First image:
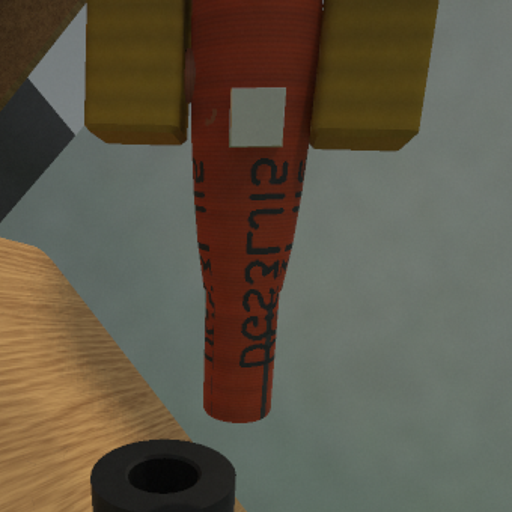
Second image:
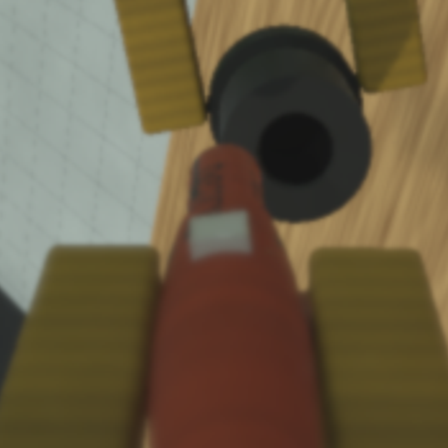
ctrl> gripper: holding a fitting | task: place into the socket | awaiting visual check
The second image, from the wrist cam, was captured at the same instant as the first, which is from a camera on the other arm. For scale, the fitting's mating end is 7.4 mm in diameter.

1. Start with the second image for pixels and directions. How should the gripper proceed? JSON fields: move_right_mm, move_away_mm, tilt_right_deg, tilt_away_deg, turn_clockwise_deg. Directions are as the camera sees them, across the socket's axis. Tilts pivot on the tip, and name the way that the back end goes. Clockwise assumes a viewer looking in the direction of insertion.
{"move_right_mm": 8.2, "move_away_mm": 1.4, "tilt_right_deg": 0, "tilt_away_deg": 0, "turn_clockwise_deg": 0}
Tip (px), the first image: (236, 409)
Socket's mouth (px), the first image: (163, 472)
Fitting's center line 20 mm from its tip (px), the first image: (245, 221)
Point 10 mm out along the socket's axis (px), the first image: (162, 396)
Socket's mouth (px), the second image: (296, 150)
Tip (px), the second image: (224, 177)
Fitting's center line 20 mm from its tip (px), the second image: (227, 258)
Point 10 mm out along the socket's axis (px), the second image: (305, 180)
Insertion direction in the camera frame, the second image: [-0.04, -0.14, 0.99]
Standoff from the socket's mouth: 9.0 mm
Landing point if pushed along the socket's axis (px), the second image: (223, 149)
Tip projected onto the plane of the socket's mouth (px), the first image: (233, 479)
